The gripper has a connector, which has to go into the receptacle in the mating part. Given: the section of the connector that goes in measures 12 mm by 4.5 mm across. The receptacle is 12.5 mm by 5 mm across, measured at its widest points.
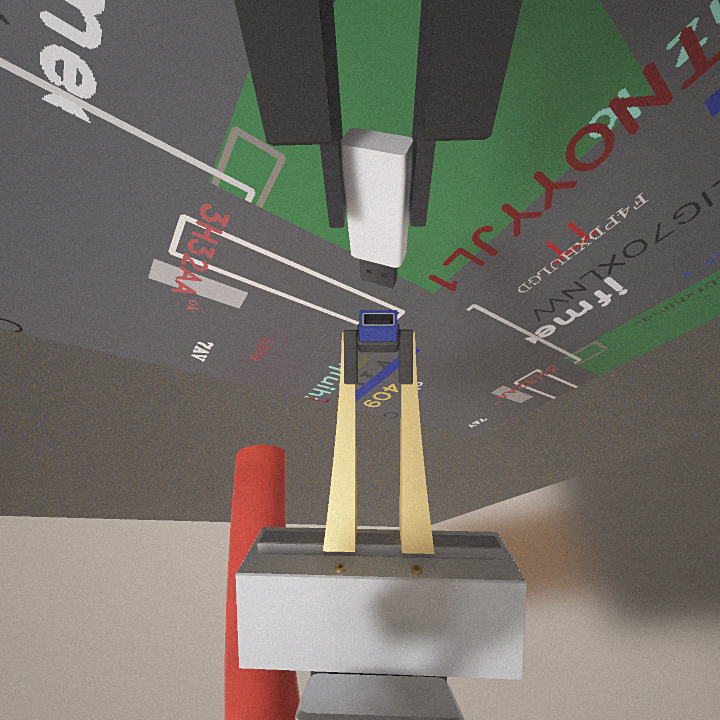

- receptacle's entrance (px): (378, 319)
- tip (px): (378, 279)
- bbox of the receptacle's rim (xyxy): [363, 313, 393, 324]
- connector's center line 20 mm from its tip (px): (378, 235)
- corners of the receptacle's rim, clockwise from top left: (363, 313), (393, 313), (393, 324), (363, 324)
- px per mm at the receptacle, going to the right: 2.4
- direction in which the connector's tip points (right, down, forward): [0.06, 0.48, 0.88]
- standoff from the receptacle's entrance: 27.0 mm
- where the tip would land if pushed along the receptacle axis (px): (378, 316)
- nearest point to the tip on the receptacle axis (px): (378, 283)

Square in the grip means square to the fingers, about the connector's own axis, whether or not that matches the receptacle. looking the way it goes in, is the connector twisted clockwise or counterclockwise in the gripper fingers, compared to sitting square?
clockwise

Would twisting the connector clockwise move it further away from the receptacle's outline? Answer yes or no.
Yes

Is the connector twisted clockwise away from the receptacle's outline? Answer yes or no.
Yes

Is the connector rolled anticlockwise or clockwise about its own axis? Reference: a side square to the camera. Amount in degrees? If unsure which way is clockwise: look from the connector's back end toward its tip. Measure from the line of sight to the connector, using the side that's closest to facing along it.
21° clockwise

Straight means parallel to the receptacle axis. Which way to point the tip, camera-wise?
Away from the camera.

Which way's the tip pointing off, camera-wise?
Toward the camera.
